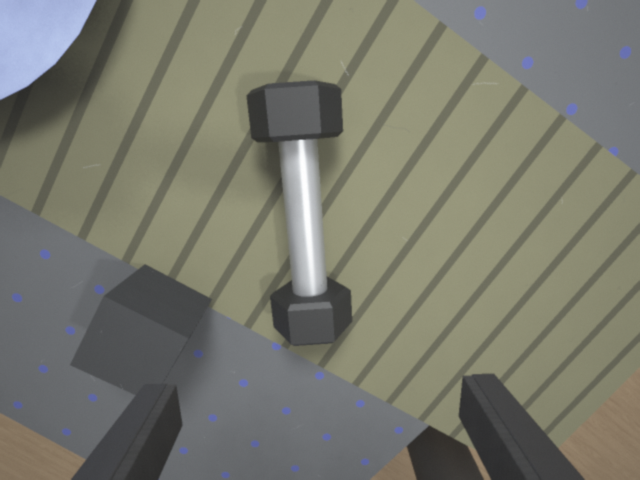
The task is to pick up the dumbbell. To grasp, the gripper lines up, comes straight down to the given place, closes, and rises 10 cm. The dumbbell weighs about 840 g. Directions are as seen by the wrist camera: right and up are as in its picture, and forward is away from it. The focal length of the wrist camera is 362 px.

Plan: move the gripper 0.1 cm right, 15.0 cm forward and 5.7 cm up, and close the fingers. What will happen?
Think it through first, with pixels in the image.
Open fingertips: [267, 218] and [375, 215]
Their height above the table: 1.9 cm
Way in: clear.
The fingers overlap it by 1.8 cm from their tips.
Width at the pads: 2.4 cm
Once gripped, the pads press on it head-on.
Weight: about 840 g
Center of mass: [304, 218], 0.1 cm horizontally from the middle of where it's gripped
The pads can hold that.
Answer: It's held firmly, and lifts cleanly.

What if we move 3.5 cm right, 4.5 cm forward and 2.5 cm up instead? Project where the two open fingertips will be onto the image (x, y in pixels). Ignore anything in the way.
[316, 284] and [505, 279]

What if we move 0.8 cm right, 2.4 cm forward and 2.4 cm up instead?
[232, 295] and [454, 289]

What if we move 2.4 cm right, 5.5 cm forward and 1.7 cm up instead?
[291, 300] and [467, 295]
